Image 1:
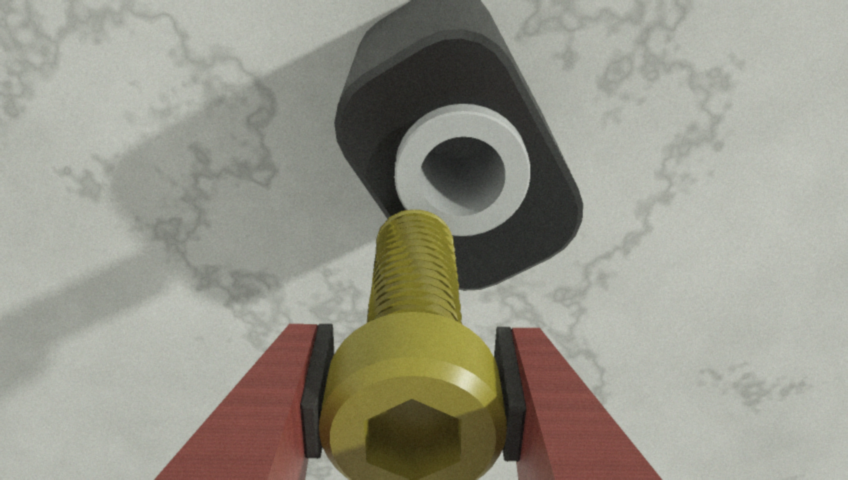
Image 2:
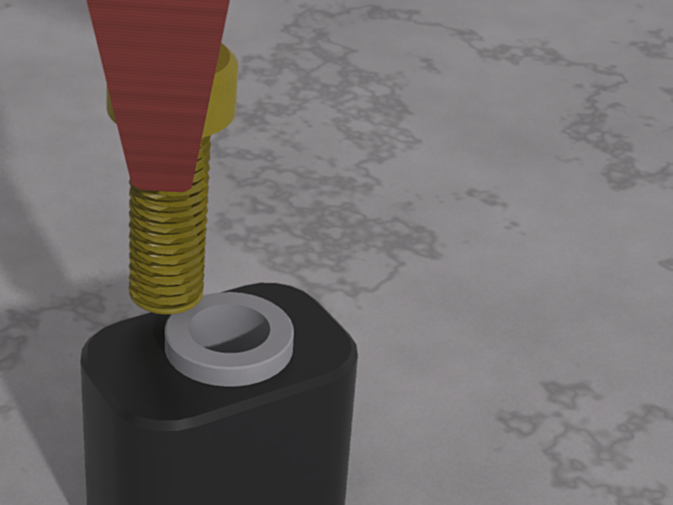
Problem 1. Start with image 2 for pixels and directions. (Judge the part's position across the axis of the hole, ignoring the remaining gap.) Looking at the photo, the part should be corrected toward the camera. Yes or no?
Yes

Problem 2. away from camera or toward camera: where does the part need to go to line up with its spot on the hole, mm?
toward camera, 10.2 mm

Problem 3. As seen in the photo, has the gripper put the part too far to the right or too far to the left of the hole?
It has put it too far to the left.
